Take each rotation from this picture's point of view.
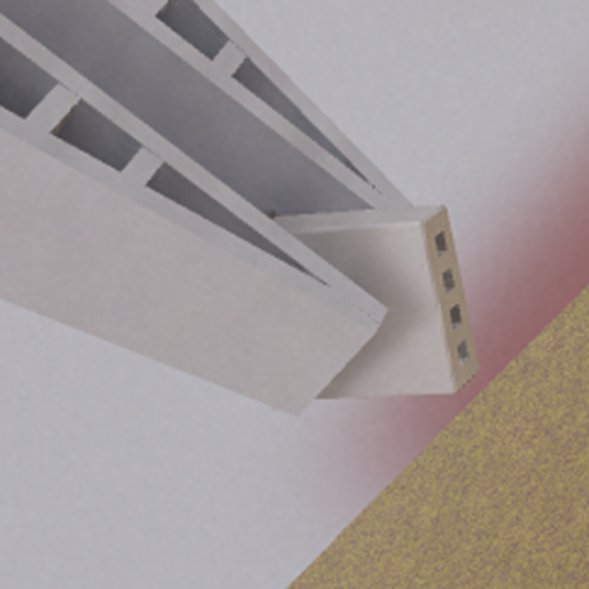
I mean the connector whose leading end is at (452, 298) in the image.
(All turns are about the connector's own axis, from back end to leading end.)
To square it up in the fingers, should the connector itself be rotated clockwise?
no

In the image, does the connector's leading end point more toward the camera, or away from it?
toward
